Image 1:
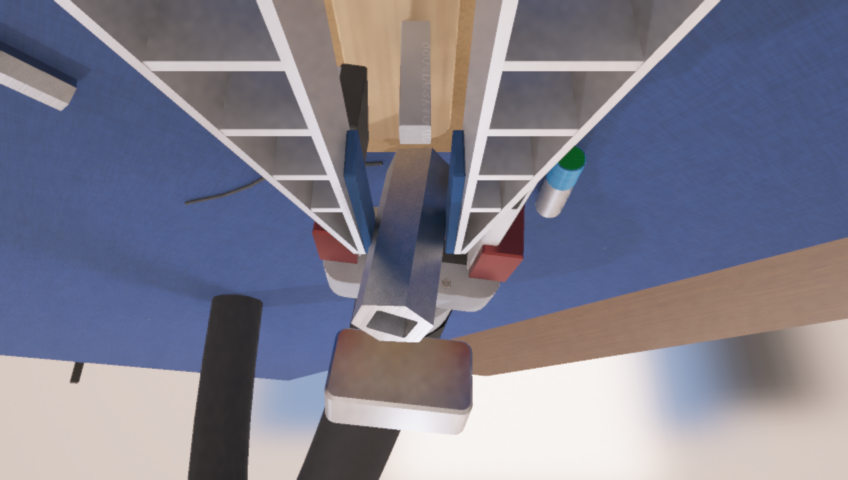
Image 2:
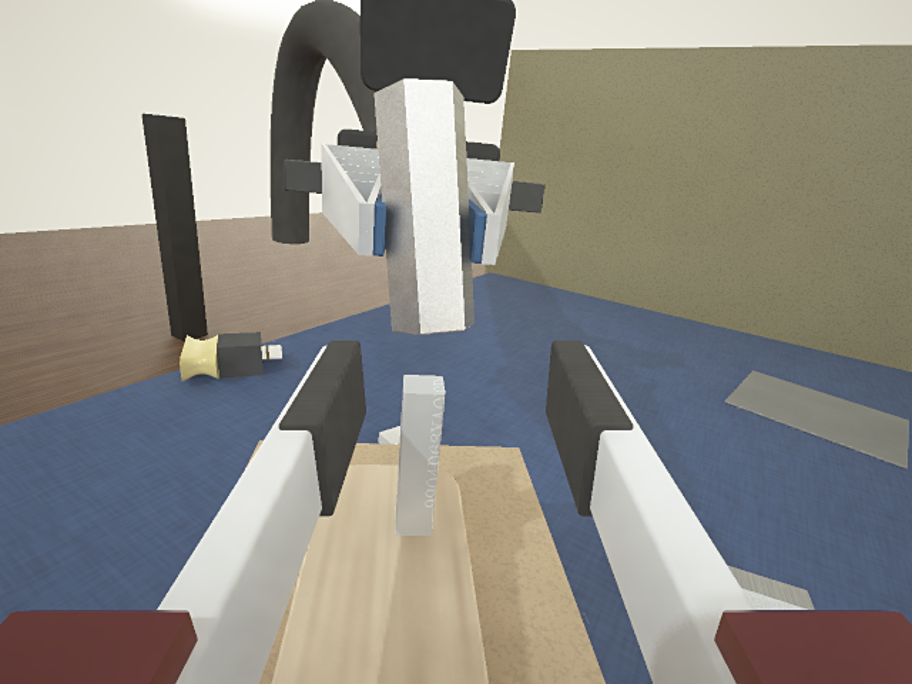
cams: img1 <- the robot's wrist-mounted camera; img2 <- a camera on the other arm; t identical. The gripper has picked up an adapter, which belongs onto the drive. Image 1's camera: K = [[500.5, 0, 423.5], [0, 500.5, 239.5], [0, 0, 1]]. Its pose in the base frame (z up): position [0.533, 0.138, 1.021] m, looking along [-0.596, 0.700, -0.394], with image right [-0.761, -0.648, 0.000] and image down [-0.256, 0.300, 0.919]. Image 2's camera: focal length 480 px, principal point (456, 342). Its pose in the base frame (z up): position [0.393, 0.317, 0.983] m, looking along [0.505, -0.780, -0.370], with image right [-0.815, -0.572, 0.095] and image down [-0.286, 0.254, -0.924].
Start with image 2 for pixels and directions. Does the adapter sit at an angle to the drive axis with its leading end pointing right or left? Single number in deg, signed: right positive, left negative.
8
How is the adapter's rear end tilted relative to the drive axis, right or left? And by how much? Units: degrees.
8 degrees left
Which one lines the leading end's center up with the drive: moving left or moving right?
Left
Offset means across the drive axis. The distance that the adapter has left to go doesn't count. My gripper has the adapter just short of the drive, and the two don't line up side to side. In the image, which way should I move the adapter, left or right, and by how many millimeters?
Left, 1.3 mm
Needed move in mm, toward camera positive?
2.2 mm
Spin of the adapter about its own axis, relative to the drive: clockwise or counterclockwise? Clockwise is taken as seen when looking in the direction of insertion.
Clockwise
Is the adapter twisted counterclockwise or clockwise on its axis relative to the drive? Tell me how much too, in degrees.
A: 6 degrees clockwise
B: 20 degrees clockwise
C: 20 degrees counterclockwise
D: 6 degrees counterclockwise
B
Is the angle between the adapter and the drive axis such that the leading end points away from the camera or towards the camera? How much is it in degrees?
13 degrees towards
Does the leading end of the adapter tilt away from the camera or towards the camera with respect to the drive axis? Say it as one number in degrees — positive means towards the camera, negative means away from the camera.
13
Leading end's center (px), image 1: (419, 169)
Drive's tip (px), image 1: (415, 135)
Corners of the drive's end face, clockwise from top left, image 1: (398, 125), (431, 125), (430, 144), (400, 144)
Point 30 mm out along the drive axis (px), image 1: (414, 225)
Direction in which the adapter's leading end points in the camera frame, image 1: [0.12, -0.79, 0.60]
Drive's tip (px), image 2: (423, 384)
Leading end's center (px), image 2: (434, 328)
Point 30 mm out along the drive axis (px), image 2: (433, 257)
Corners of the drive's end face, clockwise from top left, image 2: (403, 374), (442, 376), (445, 394), (403, 393)
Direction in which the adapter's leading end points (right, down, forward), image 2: [0.05, 0.99, 0.15]
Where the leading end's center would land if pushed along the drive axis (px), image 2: (429, 380)
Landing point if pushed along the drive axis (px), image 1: (420, 130)
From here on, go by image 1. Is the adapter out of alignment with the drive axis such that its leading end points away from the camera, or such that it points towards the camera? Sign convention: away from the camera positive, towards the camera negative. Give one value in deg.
14
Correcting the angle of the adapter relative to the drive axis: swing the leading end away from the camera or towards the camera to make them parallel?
Towards
